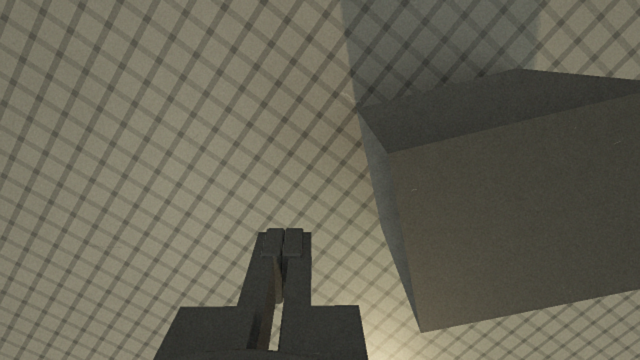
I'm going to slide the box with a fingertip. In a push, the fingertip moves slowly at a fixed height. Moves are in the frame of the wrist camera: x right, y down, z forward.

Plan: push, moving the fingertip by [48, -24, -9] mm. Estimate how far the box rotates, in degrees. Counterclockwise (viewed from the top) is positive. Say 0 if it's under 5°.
-16
